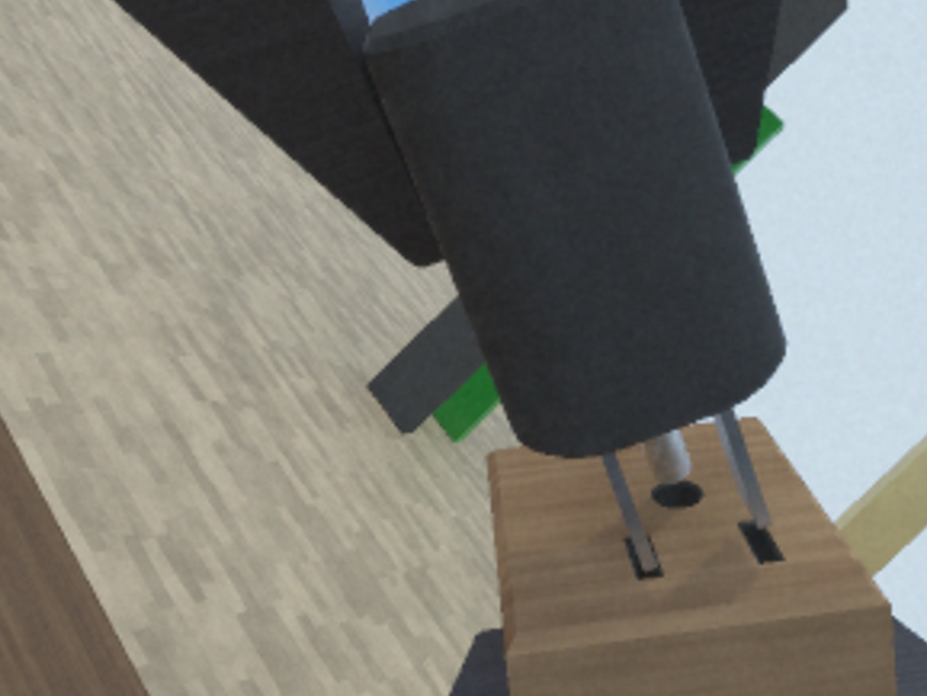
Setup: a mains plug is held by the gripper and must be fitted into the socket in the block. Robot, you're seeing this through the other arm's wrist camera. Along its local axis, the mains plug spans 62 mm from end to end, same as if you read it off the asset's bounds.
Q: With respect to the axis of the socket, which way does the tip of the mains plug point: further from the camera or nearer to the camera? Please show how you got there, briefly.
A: If it were straight, the mains plug would be seen about 59° from end-on
It's seen about 53° from end-on
Its rear end leans 59 - 53 = 6° nearer to the camera, so its tip points further from the camera
Final answer: Further
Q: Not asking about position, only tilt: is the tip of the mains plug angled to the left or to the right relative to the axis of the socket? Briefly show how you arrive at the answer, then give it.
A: Tip at [687, 503]
50 mm back along its center line: [540, 93]
If it were straight, that would be at [647, 61]
The difference has a component of 105.9 px to the left
At about 9.76 px/mm, that's 105.9 / 9.76 = 10.9 mm
Its rear end leans asin(10.9 / 50) = 13° that way, so its tip points to the right
Final answer: Right
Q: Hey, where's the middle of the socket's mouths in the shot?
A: [689, 521]
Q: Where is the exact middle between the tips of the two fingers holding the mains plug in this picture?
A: [581, 208]
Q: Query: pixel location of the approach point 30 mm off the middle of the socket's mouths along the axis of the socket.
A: [666, 265]
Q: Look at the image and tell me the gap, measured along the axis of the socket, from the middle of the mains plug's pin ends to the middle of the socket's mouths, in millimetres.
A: 2.2
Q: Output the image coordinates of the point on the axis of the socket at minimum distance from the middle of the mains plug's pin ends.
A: [687, 503]
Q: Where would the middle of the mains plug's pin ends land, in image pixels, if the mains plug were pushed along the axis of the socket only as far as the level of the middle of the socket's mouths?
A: [688, 522]
